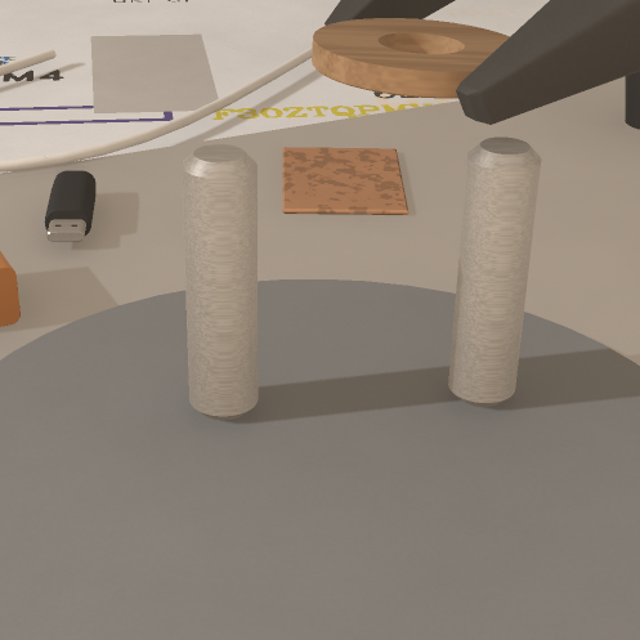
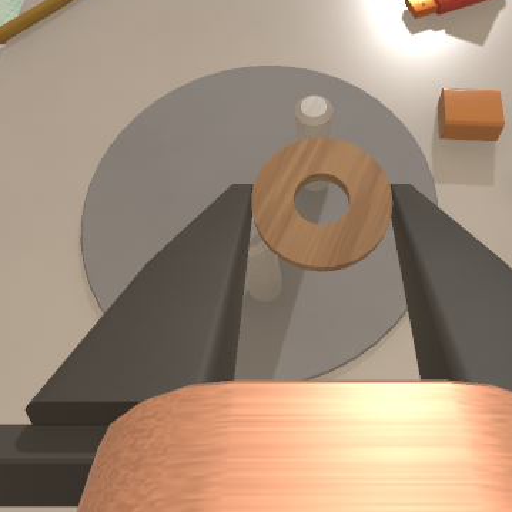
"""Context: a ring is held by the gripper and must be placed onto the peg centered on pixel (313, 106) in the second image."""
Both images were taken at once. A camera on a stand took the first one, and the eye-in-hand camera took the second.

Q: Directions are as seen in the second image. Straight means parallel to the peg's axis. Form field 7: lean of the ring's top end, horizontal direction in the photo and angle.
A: Right, 2°
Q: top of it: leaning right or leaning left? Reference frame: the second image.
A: right
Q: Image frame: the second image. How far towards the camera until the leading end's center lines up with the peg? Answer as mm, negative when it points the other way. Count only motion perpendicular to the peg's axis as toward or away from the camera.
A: -40
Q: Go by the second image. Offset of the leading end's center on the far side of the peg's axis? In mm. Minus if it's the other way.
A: -40
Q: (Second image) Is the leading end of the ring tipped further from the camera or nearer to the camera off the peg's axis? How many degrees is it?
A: 3° further
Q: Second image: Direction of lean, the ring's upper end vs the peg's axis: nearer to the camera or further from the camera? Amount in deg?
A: 3° nearer
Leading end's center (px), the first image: [418, 68]
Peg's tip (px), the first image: [219, 153]
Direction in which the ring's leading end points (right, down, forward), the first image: [-0.06, 0.86, 0.50]
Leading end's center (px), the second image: [321, 205]
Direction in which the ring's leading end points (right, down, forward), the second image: [0.00, 0.43, 0.90]
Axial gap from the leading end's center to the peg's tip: 8 mm
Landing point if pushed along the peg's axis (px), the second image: [321, 217]
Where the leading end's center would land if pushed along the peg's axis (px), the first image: [416, 113]
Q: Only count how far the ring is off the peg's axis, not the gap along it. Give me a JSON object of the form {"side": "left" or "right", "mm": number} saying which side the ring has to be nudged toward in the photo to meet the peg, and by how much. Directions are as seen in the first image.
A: {"side": "left", "mm": 33}
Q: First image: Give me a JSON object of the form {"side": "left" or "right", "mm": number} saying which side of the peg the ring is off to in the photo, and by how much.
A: {"side": "right", "mm": 33}
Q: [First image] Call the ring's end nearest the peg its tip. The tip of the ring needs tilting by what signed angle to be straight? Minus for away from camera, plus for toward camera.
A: -3°
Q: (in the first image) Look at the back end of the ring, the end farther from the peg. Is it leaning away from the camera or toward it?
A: Away
